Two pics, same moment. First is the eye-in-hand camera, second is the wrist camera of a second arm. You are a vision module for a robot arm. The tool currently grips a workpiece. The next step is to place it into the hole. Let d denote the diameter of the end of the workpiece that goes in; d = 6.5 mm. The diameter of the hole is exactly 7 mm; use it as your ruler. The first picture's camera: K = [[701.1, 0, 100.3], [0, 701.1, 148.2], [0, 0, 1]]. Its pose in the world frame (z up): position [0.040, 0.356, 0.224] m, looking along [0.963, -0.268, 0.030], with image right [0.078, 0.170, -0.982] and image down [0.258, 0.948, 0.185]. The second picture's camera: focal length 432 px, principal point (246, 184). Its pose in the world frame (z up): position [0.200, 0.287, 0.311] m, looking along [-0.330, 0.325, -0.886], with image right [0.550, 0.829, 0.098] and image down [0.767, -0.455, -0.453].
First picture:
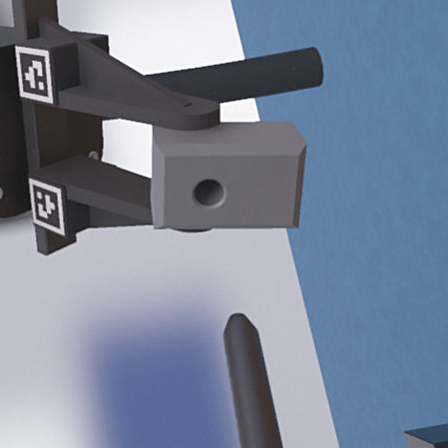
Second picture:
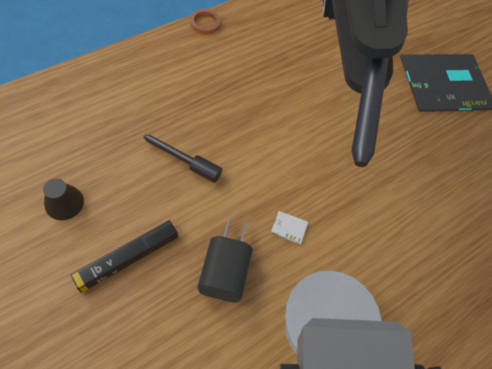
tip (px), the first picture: (237, 319)
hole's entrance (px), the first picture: (209, 193)
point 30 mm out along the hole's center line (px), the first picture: (228, 258)
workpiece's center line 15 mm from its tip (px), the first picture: (250, 386)
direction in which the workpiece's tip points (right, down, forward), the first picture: [0.03, -0.53, 0.85]
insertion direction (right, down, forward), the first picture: [0.02, -0.36, 0.93]
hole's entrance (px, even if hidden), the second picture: (350, 325)
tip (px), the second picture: (360, 164)
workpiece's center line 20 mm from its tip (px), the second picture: (370, 105)
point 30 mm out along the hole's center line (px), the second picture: (345, 209)
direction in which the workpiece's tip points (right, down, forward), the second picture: [-0.24, 0.90, -0.37]
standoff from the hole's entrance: 44 mm
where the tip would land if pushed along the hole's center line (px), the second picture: (370, 326)
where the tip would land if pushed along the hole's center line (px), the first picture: (208, 212)

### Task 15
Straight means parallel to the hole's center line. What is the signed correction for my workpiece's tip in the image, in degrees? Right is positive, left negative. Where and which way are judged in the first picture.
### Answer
-4°

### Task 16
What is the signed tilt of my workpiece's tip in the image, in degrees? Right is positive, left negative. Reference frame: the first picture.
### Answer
4°

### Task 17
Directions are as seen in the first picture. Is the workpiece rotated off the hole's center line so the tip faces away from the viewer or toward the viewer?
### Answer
toward

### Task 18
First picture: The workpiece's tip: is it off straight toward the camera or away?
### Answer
Toward, by 10°.

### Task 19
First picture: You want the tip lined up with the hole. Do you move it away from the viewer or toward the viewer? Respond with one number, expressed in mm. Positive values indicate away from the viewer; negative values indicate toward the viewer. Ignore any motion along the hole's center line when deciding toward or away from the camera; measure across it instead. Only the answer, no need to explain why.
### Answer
-5

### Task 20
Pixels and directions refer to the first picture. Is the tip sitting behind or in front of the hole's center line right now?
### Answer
behind

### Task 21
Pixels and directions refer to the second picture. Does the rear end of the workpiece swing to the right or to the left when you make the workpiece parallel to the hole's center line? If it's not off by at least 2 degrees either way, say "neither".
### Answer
left
